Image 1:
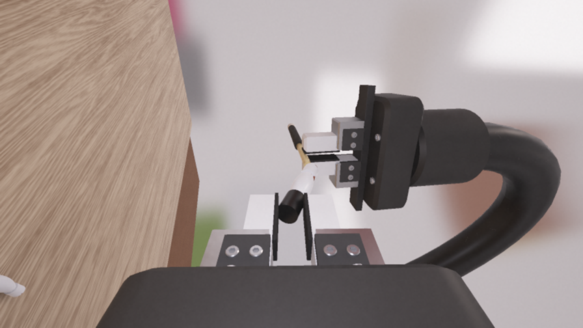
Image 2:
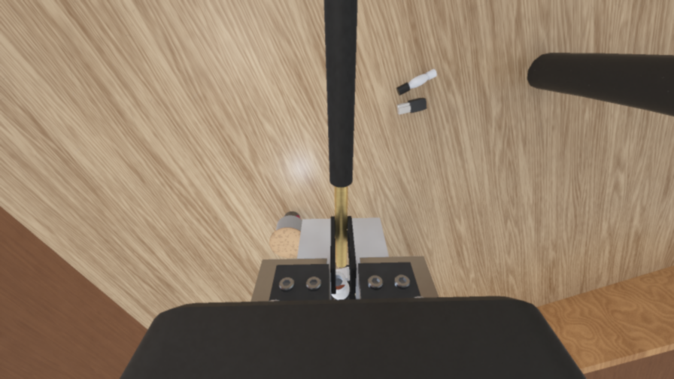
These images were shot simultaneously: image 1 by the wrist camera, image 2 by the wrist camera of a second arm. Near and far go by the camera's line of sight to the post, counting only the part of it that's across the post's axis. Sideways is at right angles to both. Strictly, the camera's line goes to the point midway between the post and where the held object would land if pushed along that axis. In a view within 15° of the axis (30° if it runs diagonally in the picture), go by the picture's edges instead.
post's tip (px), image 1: [307, 165]
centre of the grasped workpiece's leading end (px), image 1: [311, 169]
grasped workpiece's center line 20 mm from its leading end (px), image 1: [303, 184]
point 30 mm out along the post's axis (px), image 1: [315, 184]
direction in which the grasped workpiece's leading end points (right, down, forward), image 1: [0.30, -0.42, 0.86]
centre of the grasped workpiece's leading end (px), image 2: [337, 280]
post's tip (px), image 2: [341, 263]
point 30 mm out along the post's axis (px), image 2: [341, 298]
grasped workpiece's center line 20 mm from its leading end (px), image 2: [339, 288]
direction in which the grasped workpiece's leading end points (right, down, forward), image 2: [-0.07, -0.51, -0.86]
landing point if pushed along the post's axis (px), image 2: [336, 263]
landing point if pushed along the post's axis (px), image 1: [308, 162]
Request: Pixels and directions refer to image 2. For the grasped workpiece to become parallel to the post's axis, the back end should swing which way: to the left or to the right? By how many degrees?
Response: 4° left
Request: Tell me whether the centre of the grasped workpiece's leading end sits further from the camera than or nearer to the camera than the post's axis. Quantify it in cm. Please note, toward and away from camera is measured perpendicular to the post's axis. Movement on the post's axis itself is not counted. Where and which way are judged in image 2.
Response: 0.04 cm nearer
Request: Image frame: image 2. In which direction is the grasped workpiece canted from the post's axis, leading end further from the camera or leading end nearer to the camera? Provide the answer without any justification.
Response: nearer
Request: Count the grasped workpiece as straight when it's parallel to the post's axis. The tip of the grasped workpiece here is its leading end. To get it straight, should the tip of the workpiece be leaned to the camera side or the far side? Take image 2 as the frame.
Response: Lean it 23° to the far side.
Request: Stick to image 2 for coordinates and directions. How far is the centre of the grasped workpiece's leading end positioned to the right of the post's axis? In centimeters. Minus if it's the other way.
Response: -0.22
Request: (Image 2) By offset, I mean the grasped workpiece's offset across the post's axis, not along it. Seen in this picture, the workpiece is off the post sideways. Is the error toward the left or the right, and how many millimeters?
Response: Toward the left, 2.2 mm
